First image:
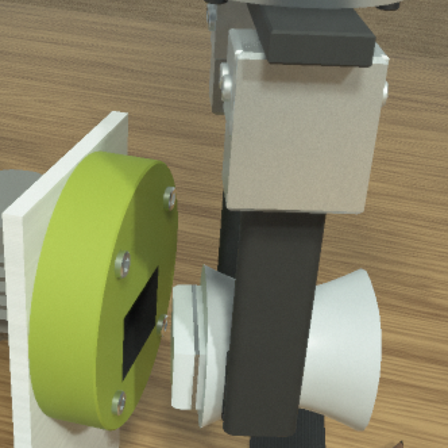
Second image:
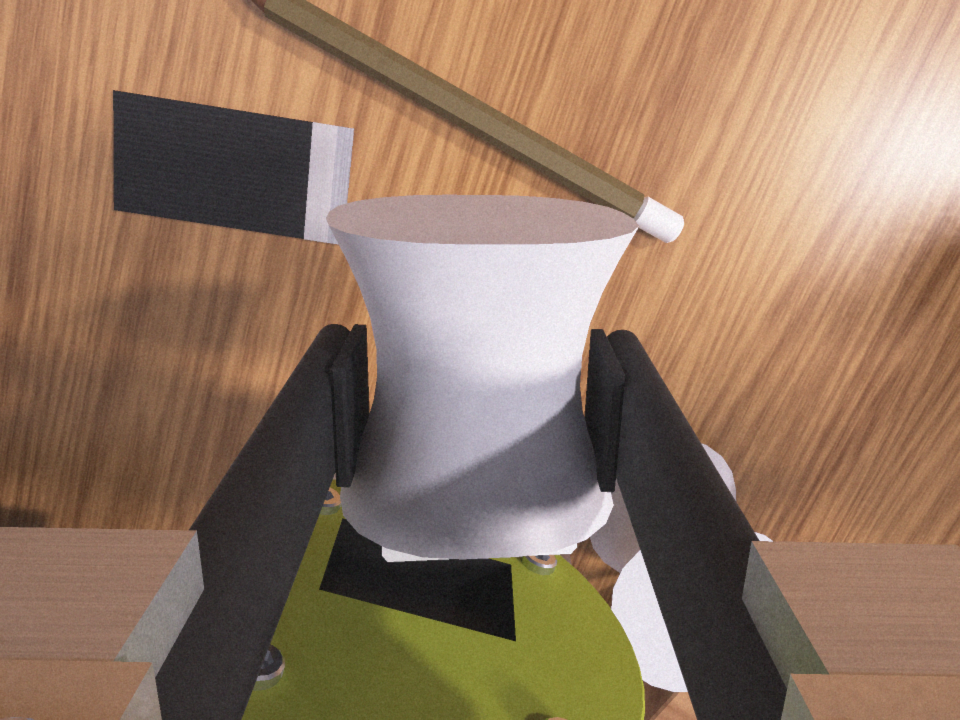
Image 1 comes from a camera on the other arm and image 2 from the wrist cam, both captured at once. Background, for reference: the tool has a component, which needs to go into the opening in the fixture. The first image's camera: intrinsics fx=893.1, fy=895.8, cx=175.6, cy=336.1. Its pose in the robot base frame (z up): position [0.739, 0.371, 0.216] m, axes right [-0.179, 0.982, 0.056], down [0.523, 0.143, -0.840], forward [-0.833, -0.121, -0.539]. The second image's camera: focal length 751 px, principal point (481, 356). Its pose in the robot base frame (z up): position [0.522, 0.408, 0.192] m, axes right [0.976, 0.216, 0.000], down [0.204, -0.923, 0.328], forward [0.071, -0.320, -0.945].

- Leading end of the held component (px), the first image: (172, 345)
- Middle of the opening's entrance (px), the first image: (140, 321)
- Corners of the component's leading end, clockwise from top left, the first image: (172, 287), (174, 353), (171, 405), (170, 337)
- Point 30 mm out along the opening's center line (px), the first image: (244, 342)
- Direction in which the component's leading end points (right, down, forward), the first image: [-1.00, -0.02, -0.04]
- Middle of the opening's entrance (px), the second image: (423, 575)
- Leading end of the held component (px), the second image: (474, 525)
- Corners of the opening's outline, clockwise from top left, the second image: (342, 518), (511, 564), (516, 641), (318, 589)
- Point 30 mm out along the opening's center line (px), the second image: (477, 421)
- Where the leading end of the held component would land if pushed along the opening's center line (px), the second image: (455, 577)
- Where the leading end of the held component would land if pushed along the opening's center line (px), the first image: (134, 337)
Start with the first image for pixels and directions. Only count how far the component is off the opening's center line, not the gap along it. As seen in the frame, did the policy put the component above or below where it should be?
Below
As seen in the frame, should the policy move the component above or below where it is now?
Above
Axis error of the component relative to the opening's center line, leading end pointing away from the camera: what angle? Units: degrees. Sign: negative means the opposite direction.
-13
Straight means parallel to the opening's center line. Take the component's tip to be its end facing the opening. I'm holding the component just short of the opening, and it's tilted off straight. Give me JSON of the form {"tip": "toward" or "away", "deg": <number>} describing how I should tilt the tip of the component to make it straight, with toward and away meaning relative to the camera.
{"tip": "away", "deg": 13}
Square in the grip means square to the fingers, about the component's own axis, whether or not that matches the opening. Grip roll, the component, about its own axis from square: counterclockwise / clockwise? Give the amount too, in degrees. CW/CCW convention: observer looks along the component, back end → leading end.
Counterclockwise, 6°
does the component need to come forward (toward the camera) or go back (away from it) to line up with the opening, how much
back, 4 mm
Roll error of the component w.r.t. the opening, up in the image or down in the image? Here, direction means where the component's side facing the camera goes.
Down
